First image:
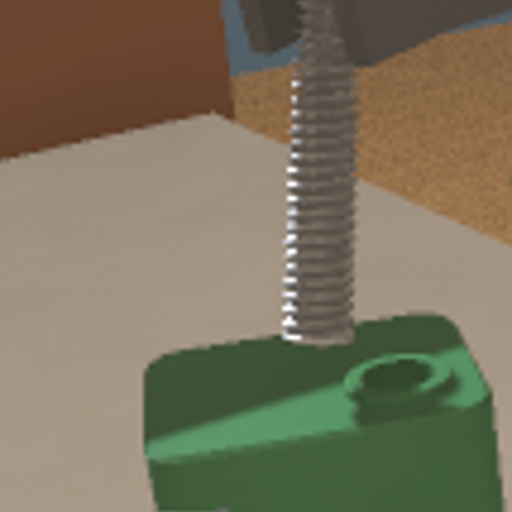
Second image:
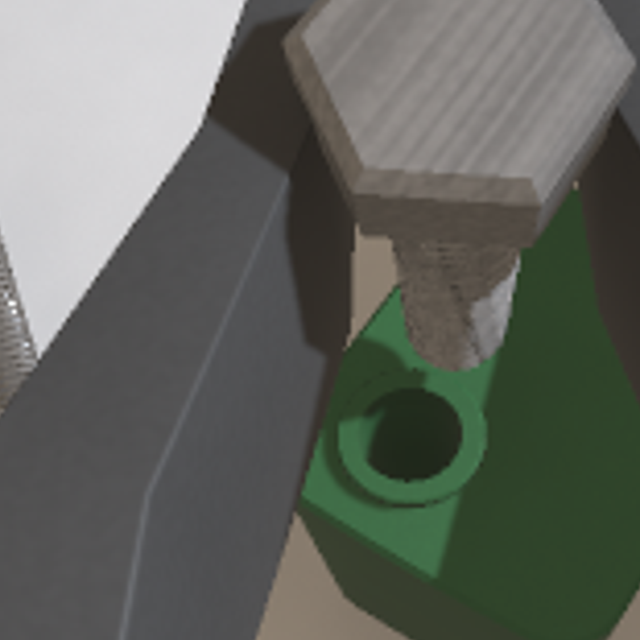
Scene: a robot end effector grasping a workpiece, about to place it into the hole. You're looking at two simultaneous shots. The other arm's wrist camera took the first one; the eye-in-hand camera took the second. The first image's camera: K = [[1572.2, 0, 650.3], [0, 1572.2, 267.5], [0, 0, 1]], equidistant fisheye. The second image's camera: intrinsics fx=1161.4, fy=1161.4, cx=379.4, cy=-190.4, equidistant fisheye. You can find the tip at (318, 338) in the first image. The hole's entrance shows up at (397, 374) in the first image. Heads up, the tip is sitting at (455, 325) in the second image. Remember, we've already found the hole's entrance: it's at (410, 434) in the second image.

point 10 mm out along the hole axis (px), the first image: (390, 318)
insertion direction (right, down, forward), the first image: [0.06, 0.94, 0.34]
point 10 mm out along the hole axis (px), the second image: (405, 406)
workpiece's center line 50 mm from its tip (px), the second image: (457, 192)
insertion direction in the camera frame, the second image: [0.08, 0.76, 0.64]
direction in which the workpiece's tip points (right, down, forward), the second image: [0.06, 0.61, 0.79]
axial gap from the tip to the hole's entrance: 9.0 mm
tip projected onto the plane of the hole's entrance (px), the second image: (457, 353)
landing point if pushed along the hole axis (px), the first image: (325, 389)

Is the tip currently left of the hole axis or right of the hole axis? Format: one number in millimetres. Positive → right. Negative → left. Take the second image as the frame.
6.8

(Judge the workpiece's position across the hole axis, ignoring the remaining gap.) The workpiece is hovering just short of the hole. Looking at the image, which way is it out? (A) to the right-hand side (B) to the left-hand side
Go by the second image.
A

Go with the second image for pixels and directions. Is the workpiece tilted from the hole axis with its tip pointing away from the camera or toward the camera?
away

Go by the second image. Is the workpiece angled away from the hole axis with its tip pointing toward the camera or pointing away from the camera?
away

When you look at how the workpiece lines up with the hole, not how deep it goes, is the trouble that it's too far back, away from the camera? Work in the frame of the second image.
Yes

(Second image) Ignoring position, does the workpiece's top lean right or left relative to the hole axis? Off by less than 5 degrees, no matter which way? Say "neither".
neither

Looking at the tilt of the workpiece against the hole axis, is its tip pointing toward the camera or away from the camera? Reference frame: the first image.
toward
